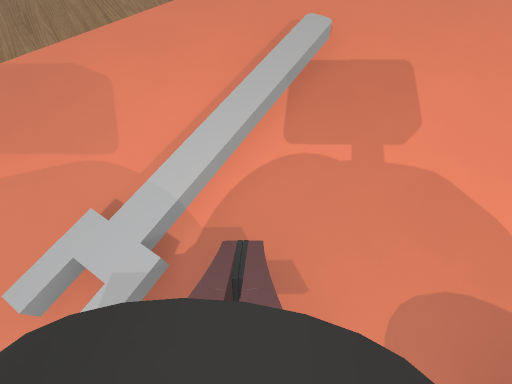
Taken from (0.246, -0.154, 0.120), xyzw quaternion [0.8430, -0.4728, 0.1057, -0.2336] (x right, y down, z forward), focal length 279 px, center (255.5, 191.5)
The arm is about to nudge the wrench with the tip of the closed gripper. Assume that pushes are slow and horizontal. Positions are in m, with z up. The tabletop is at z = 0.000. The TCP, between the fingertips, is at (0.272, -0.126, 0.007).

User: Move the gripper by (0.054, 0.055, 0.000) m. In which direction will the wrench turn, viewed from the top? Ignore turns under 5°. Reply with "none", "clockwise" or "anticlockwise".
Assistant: none

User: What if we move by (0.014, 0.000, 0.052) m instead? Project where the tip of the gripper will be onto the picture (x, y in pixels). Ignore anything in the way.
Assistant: (255, 149)
